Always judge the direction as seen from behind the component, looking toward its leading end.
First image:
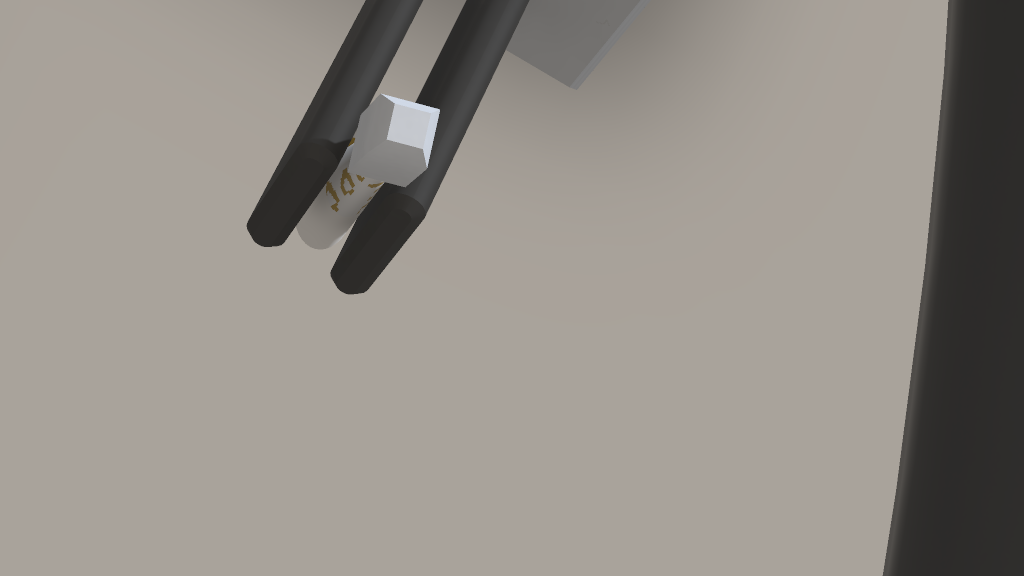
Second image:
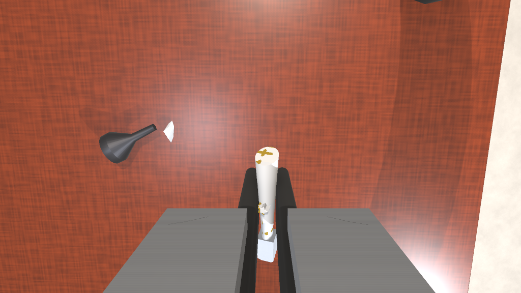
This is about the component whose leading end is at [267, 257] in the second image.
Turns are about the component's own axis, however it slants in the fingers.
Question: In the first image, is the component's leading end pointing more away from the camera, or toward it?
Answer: toward
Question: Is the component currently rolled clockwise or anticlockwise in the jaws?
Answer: clockwise
